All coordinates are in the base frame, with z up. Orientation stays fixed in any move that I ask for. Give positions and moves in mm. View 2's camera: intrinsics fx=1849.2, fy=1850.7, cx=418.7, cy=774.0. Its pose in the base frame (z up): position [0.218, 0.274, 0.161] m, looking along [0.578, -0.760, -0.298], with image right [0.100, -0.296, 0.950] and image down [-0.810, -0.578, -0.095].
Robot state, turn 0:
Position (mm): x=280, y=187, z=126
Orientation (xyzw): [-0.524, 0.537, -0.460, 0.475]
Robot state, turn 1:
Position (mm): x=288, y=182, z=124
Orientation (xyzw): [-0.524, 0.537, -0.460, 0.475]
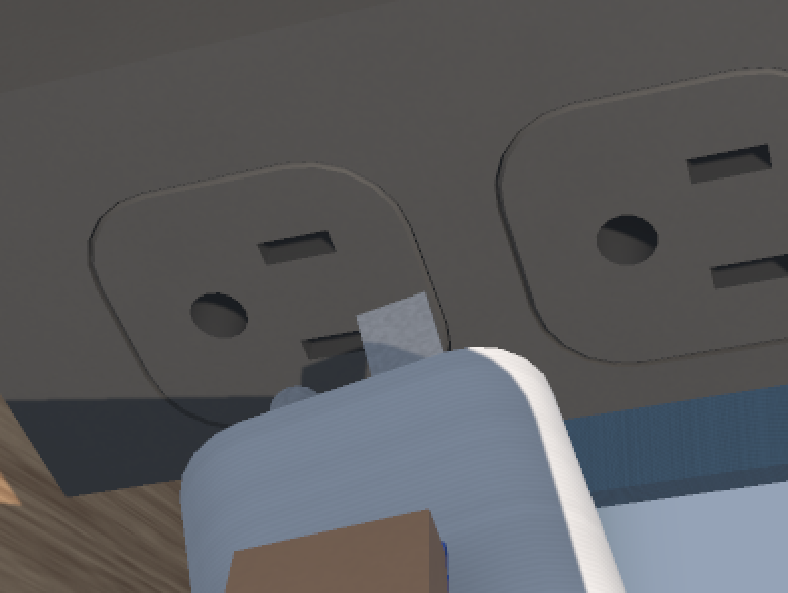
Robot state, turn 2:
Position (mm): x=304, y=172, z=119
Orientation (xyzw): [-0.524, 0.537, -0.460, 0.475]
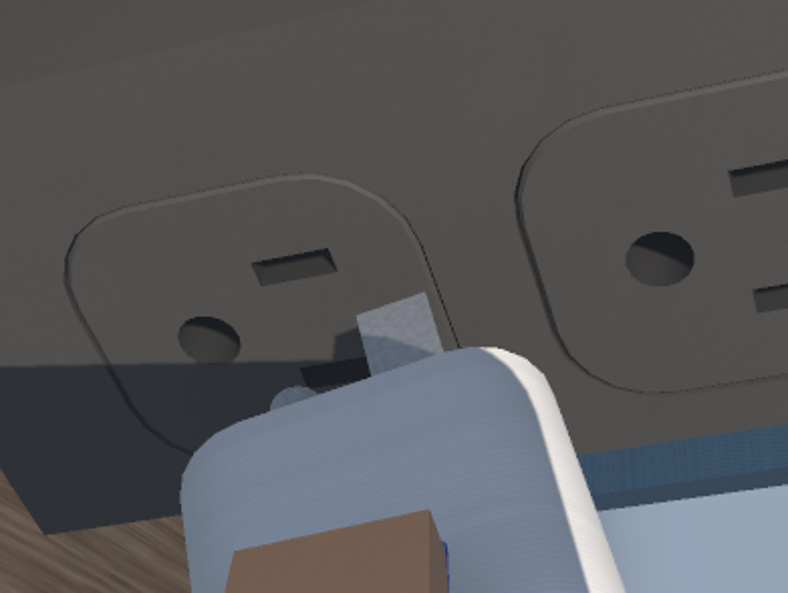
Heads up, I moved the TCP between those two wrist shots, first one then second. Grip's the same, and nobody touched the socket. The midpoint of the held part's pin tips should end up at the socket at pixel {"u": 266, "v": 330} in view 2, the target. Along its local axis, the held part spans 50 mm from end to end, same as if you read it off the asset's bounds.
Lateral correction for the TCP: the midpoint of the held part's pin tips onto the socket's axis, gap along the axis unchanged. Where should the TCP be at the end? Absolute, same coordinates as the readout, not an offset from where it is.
x=304, y=173, z=109
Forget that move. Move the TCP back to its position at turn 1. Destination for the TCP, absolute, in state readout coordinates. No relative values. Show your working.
Now at x=304, y=172, z=119
Move by x=-16, y=10, z=5
x: 304 - 16 = 288
y: 172 + 10 = 182
z: 119 + 5 = 124
So: x=288, y=182, z=124
